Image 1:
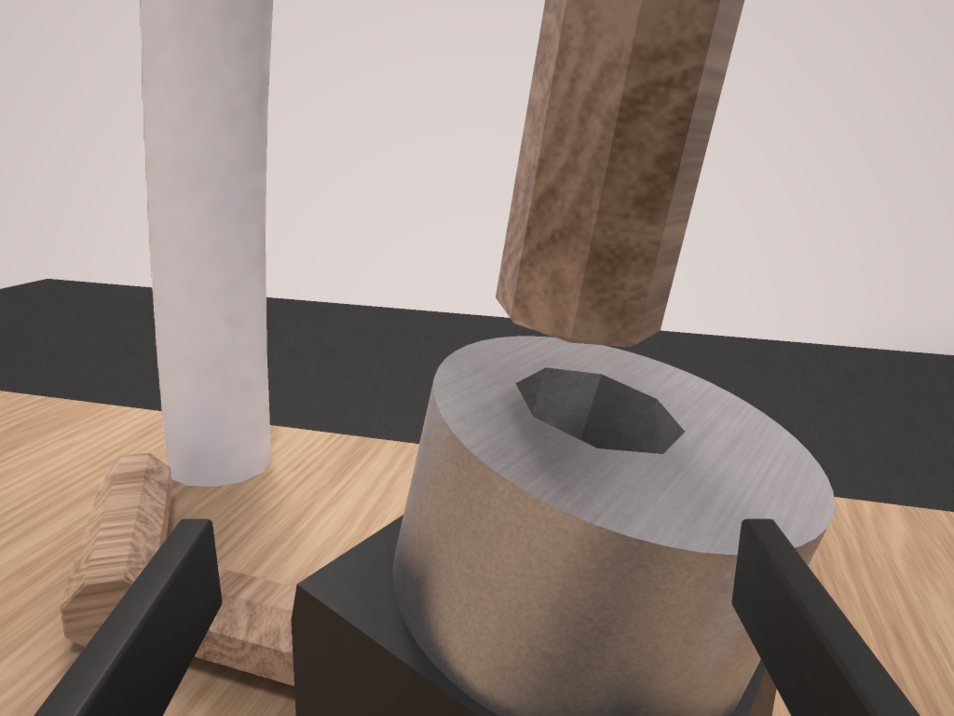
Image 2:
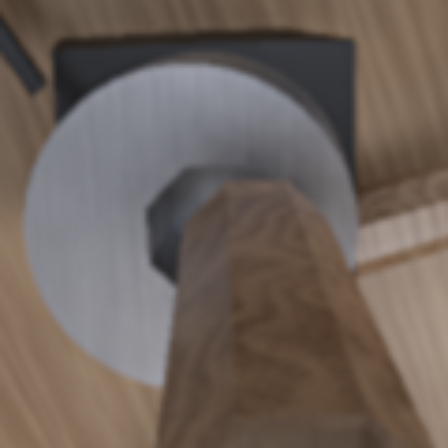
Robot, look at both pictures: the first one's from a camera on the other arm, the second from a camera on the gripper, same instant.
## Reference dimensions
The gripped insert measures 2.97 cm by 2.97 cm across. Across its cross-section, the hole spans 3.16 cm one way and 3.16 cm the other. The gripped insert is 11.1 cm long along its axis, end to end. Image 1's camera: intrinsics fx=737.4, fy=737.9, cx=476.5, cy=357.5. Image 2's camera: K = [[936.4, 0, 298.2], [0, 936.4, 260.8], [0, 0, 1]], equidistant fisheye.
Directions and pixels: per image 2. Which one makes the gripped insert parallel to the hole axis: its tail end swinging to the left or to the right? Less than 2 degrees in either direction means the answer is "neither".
left
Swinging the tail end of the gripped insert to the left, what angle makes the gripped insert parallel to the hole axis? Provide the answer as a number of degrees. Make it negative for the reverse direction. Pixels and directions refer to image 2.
5
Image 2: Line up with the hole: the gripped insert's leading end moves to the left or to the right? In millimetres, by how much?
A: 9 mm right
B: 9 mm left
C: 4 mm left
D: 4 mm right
B
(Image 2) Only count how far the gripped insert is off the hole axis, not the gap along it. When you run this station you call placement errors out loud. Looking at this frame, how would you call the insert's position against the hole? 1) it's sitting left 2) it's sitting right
2
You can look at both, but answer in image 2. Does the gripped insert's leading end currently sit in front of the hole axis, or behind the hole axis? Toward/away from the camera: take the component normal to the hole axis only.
in front
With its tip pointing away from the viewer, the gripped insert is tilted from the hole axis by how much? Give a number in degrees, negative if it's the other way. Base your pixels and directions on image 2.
1
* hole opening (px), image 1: (599, 407)
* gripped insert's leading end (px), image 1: (575, 318)
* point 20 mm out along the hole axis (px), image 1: (630, 313)
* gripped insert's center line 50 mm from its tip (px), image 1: (634, 39)
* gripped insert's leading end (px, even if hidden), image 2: (256, 249)
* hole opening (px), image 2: (216, 234)
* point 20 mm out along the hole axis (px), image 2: (208, 260)
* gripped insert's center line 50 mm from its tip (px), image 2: (269, 335)
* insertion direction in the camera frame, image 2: [0.00, -0.28, 0.96]
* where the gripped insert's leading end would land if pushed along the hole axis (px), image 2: (259, 231)
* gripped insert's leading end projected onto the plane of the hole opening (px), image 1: (555, 387)
